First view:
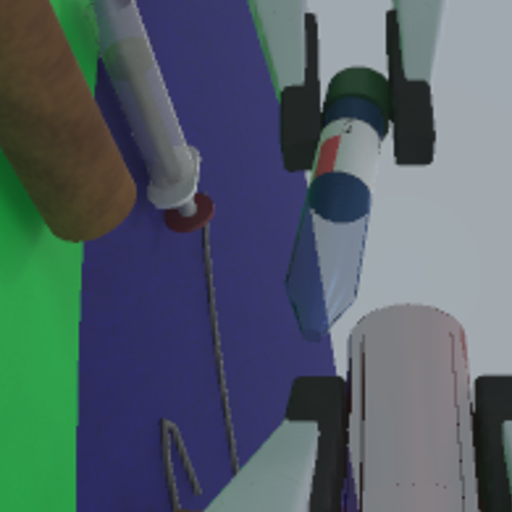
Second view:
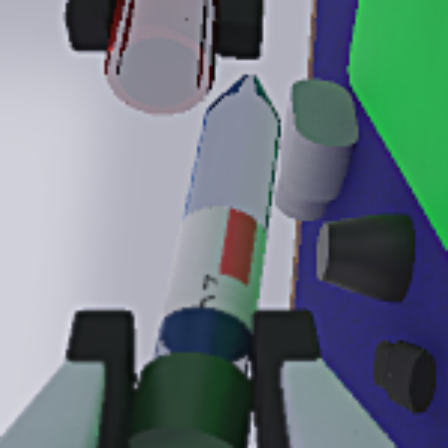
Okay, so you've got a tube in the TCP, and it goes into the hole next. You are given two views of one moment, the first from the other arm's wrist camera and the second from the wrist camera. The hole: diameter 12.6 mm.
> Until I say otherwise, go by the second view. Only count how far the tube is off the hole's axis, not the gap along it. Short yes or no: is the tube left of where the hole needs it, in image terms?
No

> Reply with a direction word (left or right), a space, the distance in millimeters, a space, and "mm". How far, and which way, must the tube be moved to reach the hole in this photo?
left 13.2 mm

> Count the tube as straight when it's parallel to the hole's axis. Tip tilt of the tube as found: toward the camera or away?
As found, the tip is tilted 2° toward the camera.

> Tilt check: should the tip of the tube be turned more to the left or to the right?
left

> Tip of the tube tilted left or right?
Right
